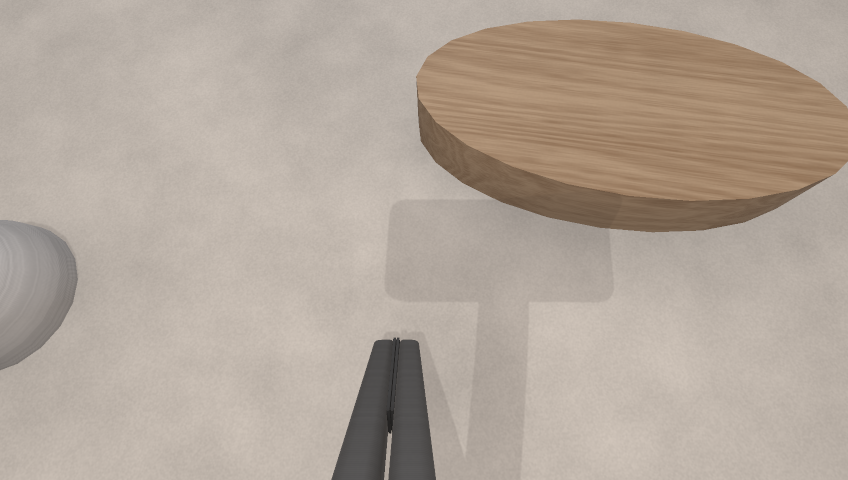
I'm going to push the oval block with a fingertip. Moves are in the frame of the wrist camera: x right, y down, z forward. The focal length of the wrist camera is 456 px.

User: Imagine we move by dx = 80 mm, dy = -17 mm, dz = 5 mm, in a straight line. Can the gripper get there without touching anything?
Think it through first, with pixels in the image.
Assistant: Path of the gripper's tip: (397, 348) to (675, 287)
Height above the table: 9 mm to 9 mm
Nothing is in the way.
Answer: Yes.

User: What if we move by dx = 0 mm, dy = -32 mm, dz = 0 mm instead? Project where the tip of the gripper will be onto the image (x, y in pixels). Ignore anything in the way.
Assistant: (397, 233)

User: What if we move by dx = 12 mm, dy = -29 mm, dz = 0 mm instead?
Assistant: (439, 246)

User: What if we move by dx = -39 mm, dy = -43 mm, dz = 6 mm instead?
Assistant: (266, 198)

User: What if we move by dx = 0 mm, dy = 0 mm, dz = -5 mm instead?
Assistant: (396, 352)
